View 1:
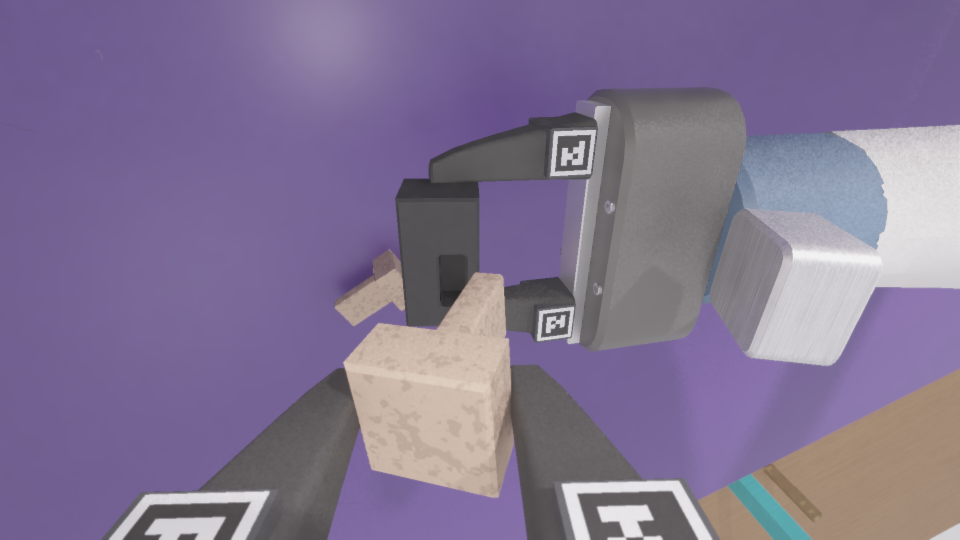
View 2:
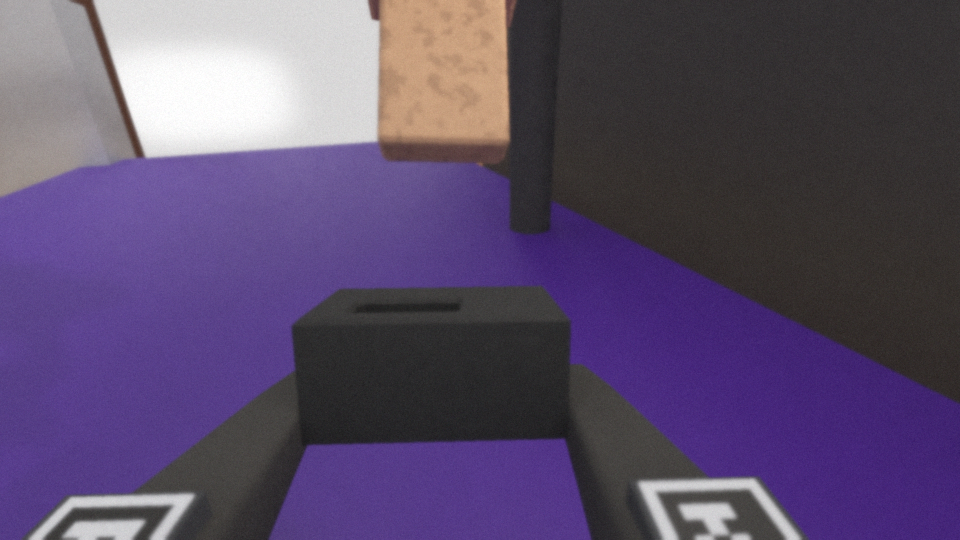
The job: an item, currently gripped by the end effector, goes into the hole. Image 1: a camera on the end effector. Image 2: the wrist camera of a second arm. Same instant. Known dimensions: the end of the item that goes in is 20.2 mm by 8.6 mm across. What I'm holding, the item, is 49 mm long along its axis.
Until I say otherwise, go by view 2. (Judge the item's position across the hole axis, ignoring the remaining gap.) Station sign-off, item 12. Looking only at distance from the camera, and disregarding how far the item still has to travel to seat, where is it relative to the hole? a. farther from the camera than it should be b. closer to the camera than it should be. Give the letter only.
b
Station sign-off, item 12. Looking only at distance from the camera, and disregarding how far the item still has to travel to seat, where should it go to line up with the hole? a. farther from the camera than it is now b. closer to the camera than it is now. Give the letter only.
a
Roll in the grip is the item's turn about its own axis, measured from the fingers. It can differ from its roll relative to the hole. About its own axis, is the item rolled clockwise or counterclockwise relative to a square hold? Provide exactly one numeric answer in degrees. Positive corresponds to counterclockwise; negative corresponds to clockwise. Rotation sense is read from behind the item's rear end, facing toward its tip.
+4
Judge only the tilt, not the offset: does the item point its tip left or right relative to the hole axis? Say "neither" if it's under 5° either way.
neither
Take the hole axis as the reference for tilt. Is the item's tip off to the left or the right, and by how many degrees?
The left, 2°
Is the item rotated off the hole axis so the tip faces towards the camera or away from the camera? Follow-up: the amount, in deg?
towards, 19°
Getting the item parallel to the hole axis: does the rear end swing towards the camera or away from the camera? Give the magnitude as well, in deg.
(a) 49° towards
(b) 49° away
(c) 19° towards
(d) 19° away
c
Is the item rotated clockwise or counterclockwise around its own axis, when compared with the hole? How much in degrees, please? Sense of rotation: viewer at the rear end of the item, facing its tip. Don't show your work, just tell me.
counterclockwise, 4°
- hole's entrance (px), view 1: (452, 282)
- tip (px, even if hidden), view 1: (490, 304)
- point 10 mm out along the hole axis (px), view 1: (451, 297)
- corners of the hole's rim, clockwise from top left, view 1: (438, 256), (465, 255), (465, 307), (440, 308)
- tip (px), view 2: (443, 153)
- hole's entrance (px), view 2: (407, 305)
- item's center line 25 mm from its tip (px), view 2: (442, 13)
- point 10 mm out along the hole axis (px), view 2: (405, 254)
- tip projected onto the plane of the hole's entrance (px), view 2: (447, 321)
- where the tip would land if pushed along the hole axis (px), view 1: (486, 260)
